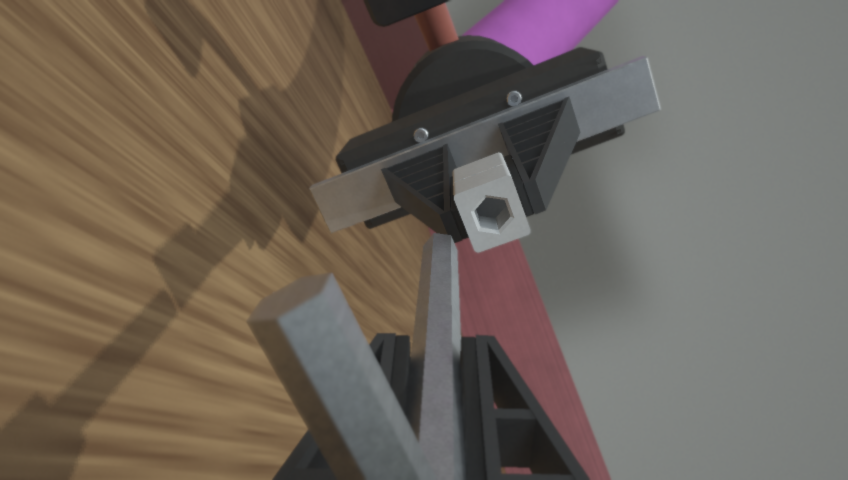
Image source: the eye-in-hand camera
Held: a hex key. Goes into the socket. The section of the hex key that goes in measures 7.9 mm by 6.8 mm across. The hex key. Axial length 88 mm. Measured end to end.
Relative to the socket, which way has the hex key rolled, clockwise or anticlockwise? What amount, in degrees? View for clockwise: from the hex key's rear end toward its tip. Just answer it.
1 degree anticlockwise
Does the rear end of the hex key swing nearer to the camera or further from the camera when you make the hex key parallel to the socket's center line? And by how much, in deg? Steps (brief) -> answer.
If it were straight, the hex key would be seen about 21° from end-on
It's seen about 21° from end-on
Its rear end leans 21 - 21 = 0°
Answer: 0 degrees
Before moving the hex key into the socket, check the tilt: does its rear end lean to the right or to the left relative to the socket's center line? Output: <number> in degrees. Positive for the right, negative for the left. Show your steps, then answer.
Tip at (440, 247)
50 mm back along its center line: (436, 363)
If it were straight, that would be at (438, 366)
The difference has a component of 1.7 px to the left
At about 6.61 px/mm, that's 1.7 / 6.61 = 0.3 mm
Its rear end leans asin(0.3 / 50) = 0° that way
Answer: 0
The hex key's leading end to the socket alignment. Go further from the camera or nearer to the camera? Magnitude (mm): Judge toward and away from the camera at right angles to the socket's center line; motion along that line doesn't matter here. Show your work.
Tip at (440, 247), socket at (492, 214)
Gap along the axis ≈ 0.1 mm
Pushed straight in, it lands at (440, 247)
Its miss has a component of 26.6 px further from the camera
Scale that way ≈ 4.14 px/mm
Offset = 26.6 / 4.14 = 6.4 mm
Answer: 6.4 mm nearer
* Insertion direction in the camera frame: [0.03, -0.35, 0.94]
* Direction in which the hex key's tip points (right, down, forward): [0.04, -0.34, 0.94]
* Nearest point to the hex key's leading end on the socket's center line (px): (492, 215)
